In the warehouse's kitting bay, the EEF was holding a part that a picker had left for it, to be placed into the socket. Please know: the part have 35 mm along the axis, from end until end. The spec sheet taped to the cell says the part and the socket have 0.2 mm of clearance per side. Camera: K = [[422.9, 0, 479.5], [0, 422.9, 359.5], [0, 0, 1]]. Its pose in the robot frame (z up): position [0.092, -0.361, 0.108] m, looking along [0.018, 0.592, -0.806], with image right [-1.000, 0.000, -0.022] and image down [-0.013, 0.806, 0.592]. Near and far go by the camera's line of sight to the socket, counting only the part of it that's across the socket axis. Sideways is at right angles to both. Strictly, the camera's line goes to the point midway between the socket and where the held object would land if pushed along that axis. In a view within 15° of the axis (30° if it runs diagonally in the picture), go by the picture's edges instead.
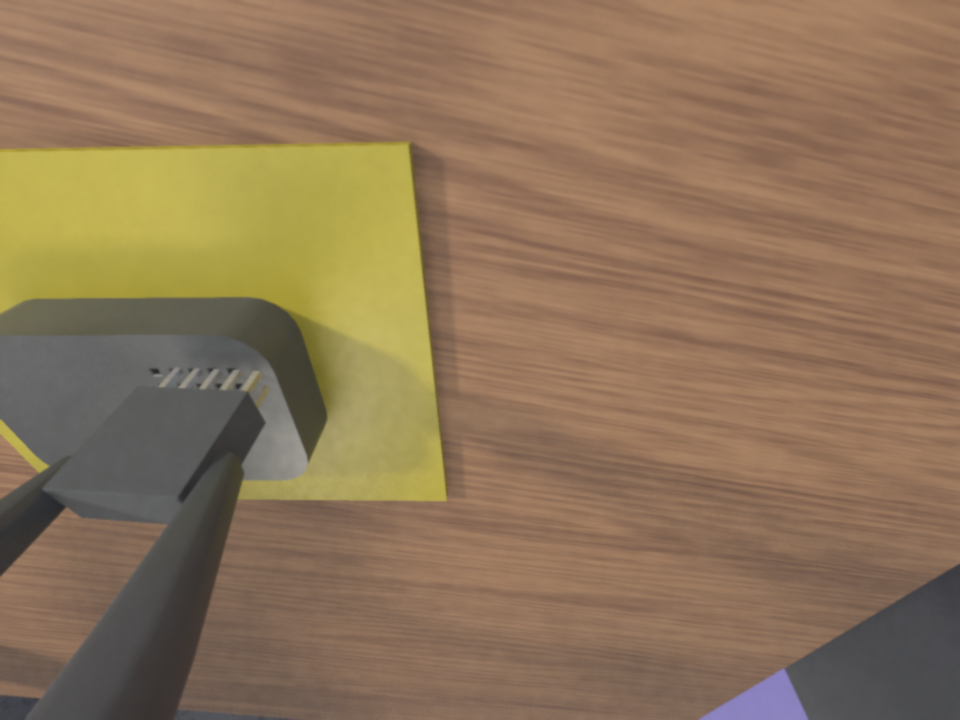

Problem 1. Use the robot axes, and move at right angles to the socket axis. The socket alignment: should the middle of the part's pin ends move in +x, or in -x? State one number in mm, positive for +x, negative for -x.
9.7
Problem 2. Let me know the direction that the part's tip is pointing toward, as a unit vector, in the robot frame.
[-0.06, -0.11, -0.99]
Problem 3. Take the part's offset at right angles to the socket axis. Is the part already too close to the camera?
Yes
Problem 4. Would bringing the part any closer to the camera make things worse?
Yes
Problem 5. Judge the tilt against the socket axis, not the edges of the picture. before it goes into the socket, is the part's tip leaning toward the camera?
yes
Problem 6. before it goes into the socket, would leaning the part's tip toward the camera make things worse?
yes
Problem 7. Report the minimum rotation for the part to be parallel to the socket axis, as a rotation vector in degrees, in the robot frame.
[6, -3, 0]
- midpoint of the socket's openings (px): (197, 379)
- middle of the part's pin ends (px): (222, 378)
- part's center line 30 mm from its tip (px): (143, 486)
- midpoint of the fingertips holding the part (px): (158, 463)
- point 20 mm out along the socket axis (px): (147, 436)
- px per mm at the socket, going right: 4.3
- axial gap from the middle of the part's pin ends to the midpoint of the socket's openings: 3.5 mm
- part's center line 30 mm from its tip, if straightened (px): (143, 476)
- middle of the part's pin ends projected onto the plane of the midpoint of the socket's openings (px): (229, 370)
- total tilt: 7°
